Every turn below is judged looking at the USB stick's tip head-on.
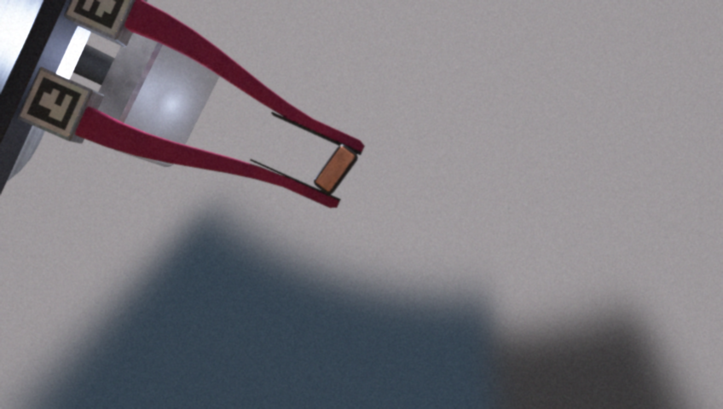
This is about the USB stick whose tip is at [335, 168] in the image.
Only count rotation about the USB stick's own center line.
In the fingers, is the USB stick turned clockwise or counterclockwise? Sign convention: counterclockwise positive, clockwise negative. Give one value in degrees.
-12
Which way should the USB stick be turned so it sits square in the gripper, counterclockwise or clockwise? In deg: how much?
12° counterclockwise
